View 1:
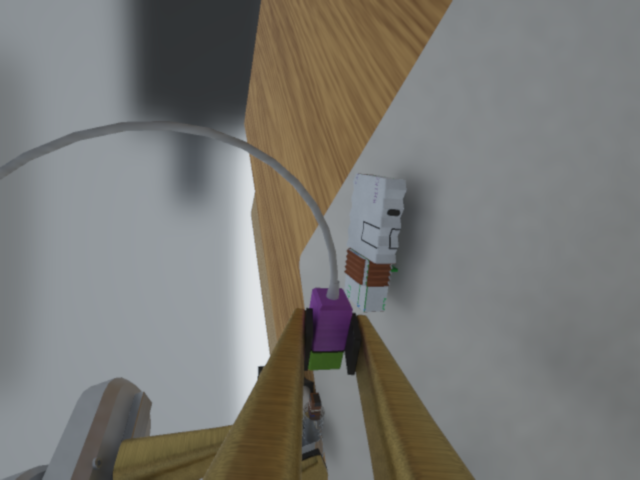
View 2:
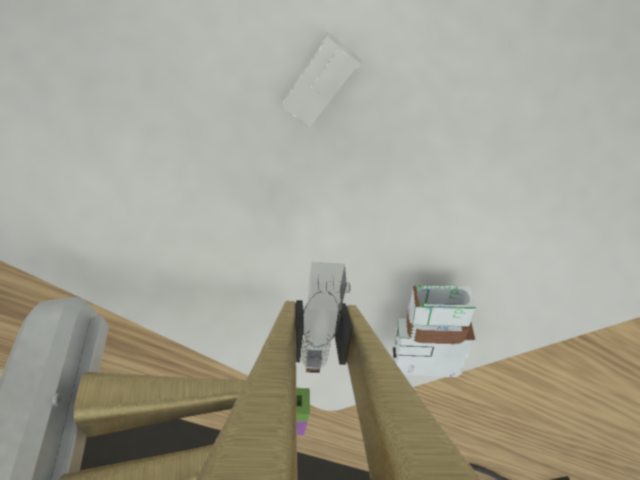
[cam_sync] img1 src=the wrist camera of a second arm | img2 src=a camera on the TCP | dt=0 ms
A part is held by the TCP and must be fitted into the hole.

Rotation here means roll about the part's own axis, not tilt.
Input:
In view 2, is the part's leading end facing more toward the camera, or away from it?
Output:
Away
